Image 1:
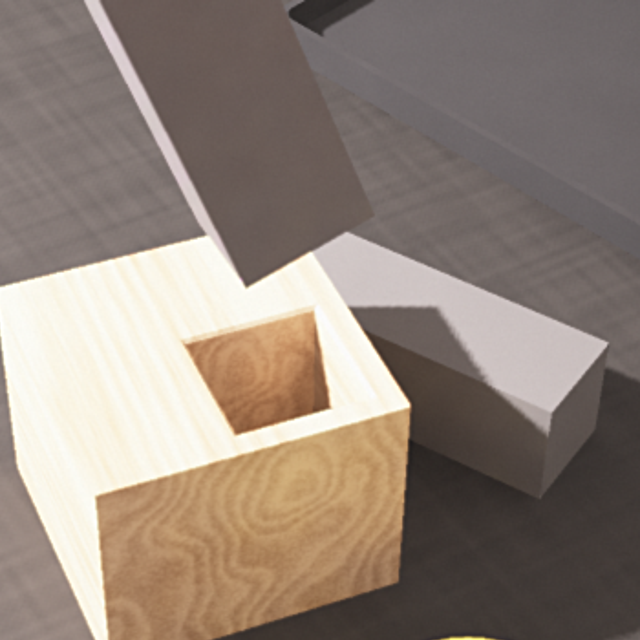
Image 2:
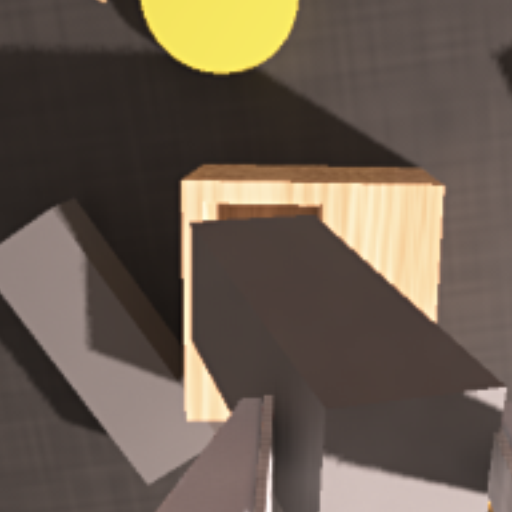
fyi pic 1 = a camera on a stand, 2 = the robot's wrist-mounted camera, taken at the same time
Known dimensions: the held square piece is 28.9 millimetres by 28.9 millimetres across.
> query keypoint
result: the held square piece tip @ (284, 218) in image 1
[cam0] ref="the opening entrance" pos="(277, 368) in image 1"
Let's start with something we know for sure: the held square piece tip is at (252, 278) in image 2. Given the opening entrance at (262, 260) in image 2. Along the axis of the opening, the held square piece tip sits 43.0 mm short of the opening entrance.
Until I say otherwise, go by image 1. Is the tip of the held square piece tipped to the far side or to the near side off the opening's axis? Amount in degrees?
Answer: Near side, 2°
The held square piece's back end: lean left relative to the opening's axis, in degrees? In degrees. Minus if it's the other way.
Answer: 22
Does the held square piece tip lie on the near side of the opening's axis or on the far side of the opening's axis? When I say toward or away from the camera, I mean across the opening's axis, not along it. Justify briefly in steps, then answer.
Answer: Tip at (284, 218), opening at (277, 368)
Gap along the axis ≈ 43.0 mm
Pushed straight in, it lands at (283, 378)
Its miss has a component of 10.1 px to the near side
Scale that way ≈ 3.17 px/mm
Offset = 10.1 / 3.17 = 3.2 mm
Final answer: Near side
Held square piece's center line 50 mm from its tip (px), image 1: (185, 10)
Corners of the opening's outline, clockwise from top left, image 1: (185, 341), (315, 307), (371, 395), (236, 433)
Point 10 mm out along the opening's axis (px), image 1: (277, 333)
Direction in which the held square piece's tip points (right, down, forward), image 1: [0.34, 0.65, 0.68]
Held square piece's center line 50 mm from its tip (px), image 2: (324, 371)
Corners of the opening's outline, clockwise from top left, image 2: (205, 203), (319, 205), (316, 316), (207, 314)
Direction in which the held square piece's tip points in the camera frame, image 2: [-0.32, -0.44, 0.84]
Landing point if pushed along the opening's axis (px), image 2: (262, 248)
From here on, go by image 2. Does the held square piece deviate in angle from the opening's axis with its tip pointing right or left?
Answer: Left
